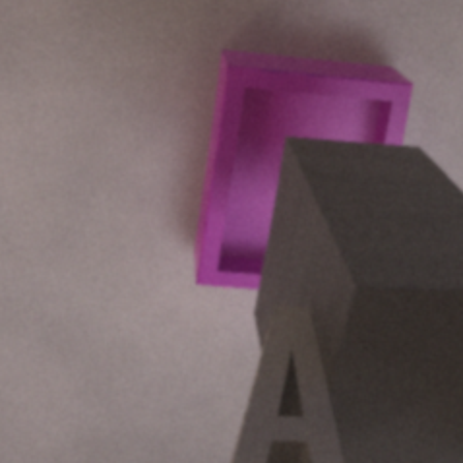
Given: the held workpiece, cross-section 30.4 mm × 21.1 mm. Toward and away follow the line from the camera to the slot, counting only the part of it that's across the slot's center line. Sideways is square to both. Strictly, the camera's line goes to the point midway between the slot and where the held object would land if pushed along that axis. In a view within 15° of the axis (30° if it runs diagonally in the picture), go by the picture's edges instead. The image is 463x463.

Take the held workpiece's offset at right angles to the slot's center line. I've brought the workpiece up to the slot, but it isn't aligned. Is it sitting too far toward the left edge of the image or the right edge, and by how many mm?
The right edge, 1.8 mm

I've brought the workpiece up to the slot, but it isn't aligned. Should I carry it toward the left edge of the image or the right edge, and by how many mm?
The left edge, 1.8 mm

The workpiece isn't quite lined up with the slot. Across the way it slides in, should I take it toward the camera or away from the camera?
away

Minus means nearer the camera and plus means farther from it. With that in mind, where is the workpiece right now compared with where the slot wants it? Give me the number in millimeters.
-1.7 mm
